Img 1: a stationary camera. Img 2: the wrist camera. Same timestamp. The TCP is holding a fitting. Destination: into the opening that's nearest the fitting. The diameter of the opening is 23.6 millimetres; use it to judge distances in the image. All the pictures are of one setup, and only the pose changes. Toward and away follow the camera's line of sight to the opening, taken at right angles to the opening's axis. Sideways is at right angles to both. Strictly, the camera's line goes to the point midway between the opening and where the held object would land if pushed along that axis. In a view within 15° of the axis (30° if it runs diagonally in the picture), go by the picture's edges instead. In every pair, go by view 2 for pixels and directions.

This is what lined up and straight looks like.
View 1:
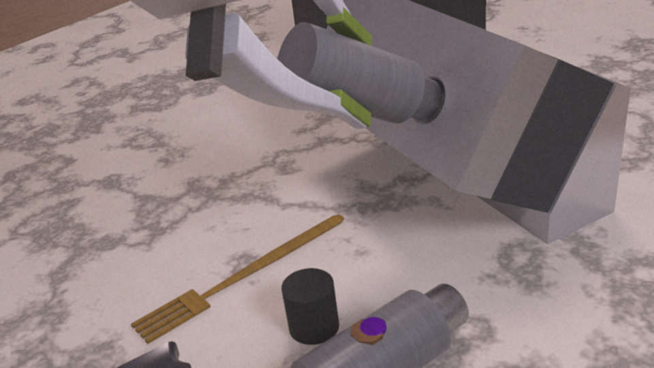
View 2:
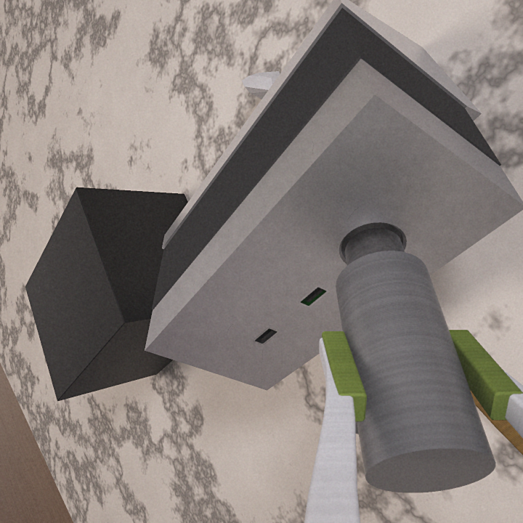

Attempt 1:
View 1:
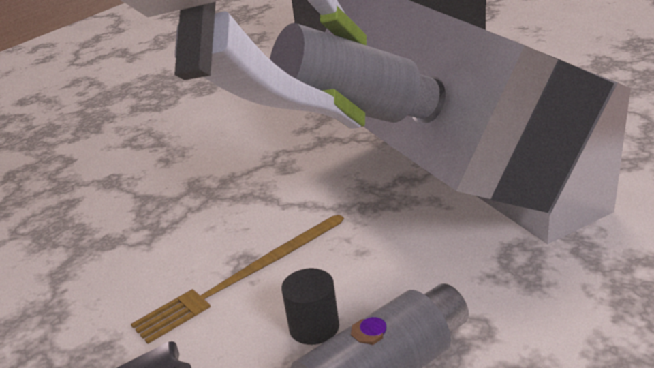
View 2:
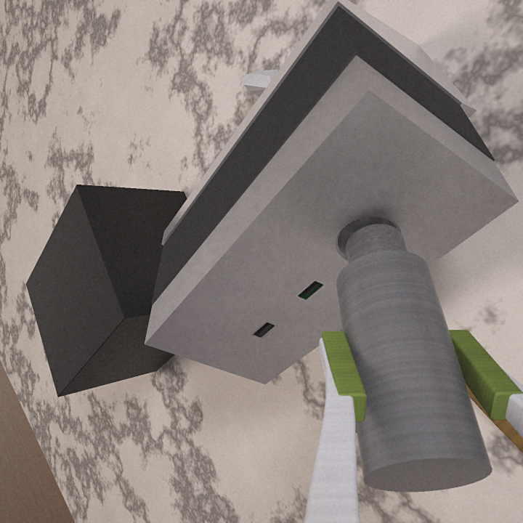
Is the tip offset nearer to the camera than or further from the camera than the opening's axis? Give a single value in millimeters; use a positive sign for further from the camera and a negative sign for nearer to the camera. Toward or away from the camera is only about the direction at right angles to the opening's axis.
-2.8
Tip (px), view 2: x=373, y=242
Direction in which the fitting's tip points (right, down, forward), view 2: [-0.01, -0.77, 0.64]

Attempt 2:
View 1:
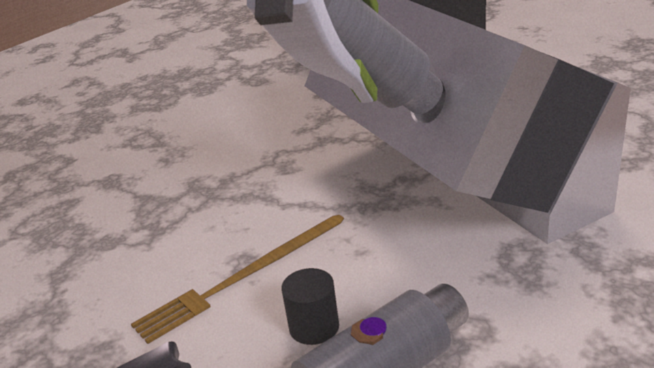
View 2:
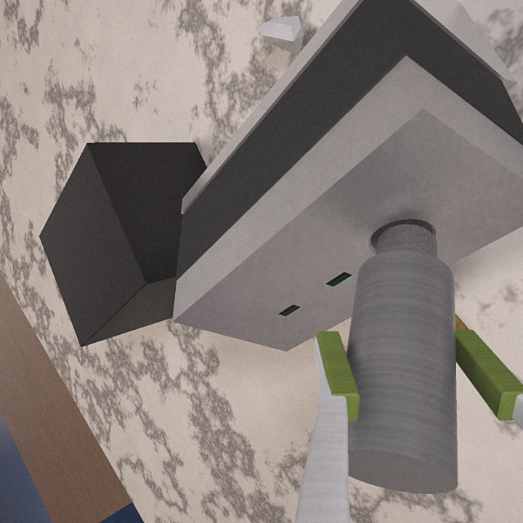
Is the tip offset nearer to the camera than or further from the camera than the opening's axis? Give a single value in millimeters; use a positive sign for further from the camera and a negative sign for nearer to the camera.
-3.8
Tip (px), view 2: x=407, y=243
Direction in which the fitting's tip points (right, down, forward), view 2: [0.24, -0.76, 0.60]

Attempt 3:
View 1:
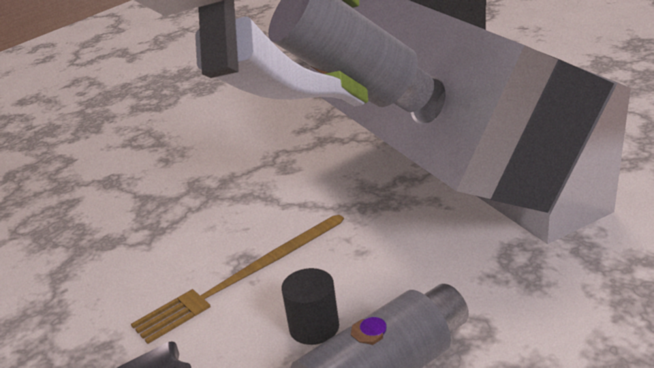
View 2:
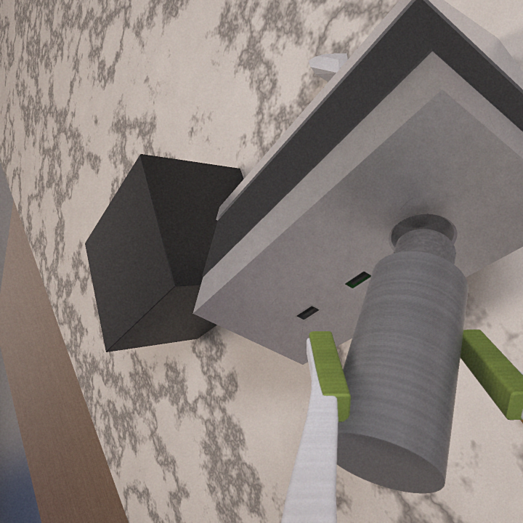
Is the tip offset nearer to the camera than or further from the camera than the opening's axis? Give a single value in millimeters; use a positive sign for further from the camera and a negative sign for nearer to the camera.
-2.9
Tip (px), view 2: x=425, y=249
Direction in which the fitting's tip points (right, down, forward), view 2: [0.37, -0.71, 0.60]
